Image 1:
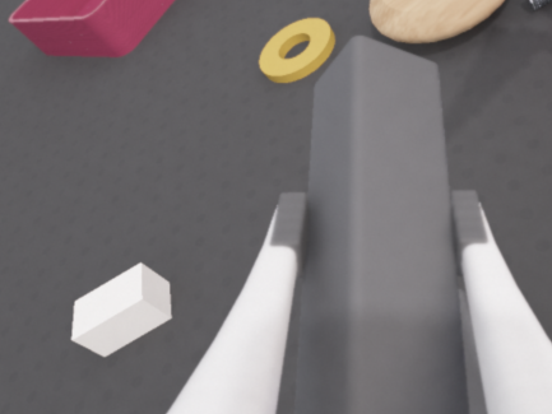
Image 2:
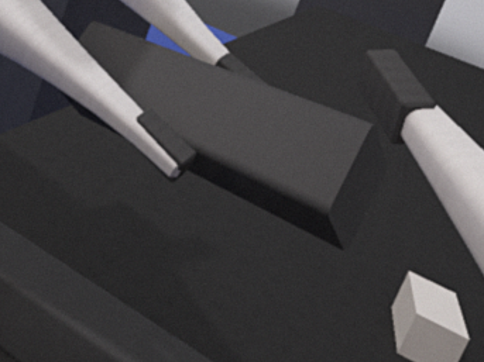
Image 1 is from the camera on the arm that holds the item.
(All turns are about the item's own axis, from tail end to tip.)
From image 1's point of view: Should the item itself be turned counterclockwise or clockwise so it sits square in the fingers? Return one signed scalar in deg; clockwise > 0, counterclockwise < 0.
-30
